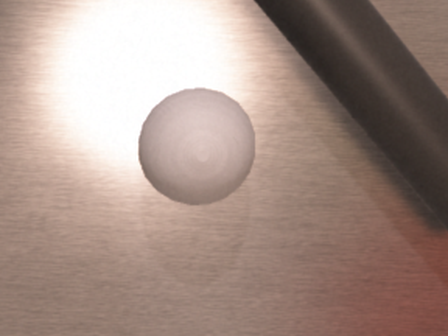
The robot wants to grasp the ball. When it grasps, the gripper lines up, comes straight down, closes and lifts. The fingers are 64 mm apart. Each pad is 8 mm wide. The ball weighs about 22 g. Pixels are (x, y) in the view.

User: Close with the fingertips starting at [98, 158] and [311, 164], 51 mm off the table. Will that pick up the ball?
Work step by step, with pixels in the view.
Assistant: Way in: clear.
Between the pads: nothing. They close 10 mm short of it.
Answer: No.
